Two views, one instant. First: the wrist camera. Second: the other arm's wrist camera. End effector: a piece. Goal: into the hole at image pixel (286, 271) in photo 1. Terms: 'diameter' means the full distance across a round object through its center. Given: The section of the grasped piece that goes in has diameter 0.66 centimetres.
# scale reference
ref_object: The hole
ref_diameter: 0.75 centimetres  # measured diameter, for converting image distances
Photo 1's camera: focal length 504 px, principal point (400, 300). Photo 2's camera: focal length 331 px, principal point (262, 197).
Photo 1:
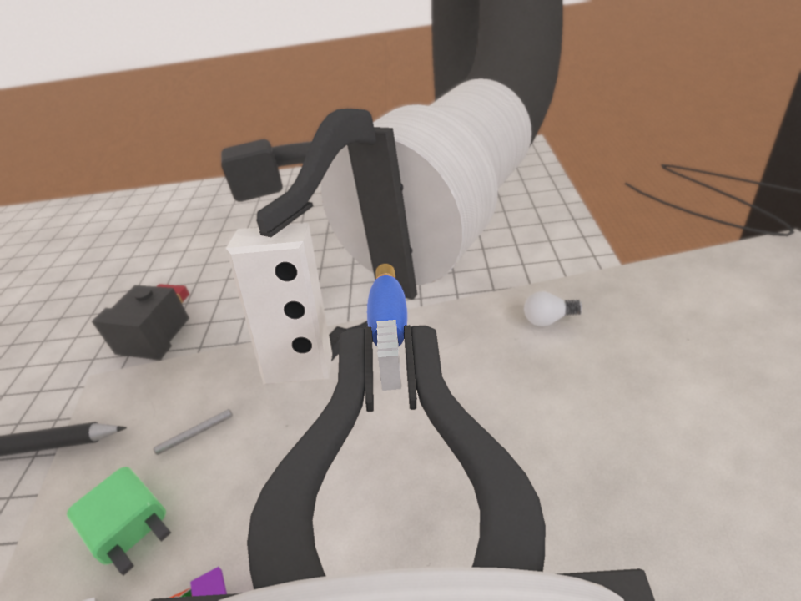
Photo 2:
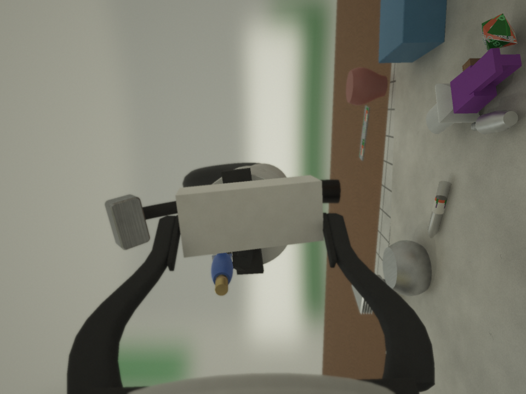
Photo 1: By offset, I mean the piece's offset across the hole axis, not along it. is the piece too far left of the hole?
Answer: no
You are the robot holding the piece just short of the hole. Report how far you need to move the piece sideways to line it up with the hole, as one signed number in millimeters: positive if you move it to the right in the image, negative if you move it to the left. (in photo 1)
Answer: -34.4 mm
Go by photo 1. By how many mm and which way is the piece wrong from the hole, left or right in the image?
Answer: 34.4 mm right
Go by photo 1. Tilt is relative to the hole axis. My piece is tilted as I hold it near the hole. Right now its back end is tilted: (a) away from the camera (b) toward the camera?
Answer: a
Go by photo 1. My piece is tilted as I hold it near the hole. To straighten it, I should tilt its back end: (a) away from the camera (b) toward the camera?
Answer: b
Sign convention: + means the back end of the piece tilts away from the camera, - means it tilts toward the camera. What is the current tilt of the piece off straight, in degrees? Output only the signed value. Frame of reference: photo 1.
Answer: +2
